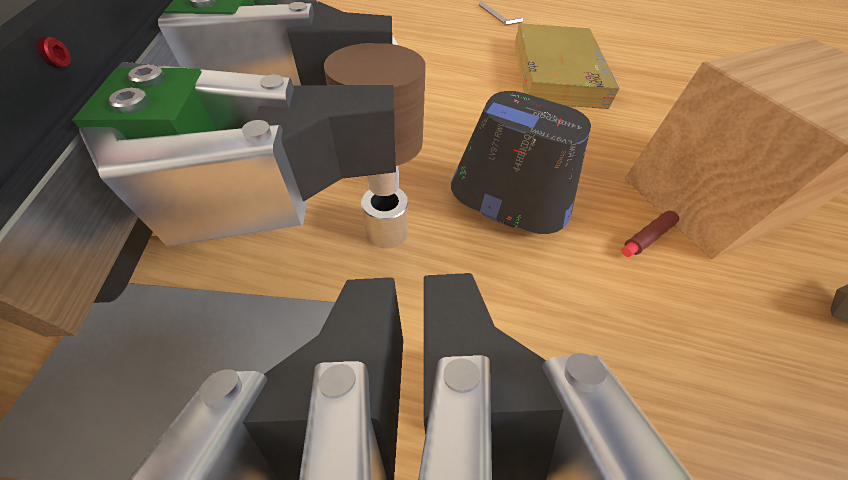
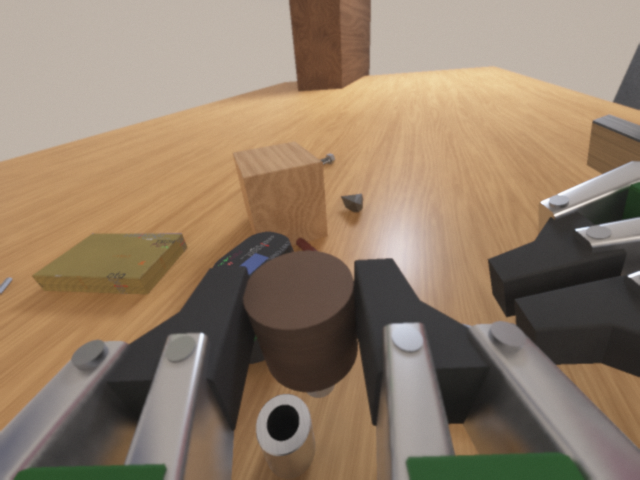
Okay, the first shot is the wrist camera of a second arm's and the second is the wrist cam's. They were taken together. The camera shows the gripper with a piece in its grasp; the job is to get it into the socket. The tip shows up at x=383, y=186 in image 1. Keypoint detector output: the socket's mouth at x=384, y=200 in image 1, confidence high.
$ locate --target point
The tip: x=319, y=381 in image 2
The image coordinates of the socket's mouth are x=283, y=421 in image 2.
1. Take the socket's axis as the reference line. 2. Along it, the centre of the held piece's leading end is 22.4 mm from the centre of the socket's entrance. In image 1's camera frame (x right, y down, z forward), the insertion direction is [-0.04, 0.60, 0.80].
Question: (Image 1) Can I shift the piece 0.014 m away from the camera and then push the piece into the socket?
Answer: No. Tilt the piece's tail end 3 deg toward the camera, pivoting on its tip. Then make that move, and push it straight in.
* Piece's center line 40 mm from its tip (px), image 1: x=375, y=64
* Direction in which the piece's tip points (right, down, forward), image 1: [-0.04, 0.63, 0.77]
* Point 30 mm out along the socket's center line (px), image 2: x=268, y=372
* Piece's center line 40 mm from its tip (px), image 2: x=297, y=284
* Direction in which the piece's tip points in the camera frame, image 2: [0.13, 0.83, 0.54]
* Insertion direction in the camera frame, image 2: [0.09, 0.84, 0.54]
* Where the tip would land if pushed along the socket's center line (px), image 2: x=323, y=417
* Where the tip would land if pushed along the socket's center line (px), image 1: x=387, y=227
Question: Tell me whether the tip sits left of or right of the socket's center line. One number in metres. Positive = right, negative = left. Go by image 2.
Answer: 0.014
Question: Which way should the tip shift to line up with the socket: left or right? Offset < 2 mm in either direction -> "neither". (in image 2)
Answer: Left
